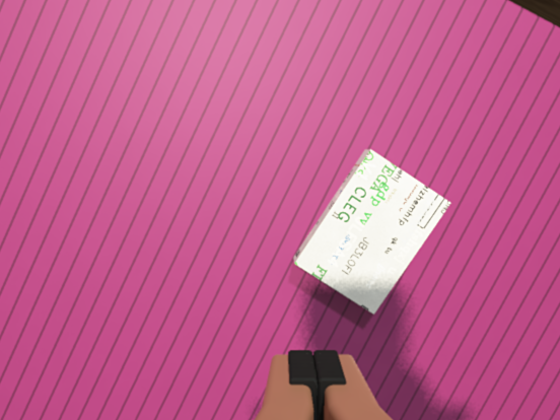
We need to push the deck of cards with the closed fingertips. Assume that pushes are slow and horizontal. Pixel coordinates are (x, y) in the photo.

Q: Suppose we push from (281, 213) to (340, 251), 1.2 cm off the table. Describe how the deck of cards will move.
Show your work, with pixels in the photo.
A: In the photo, it goes mostly right.
The center of mass is at (369, 230).
The push's line passes below the center of mass.
Pushing right, below the center of mass, turns it counterclockwise.
Answer: It slides, and turns counterclockwise by about 30° (seen from above).
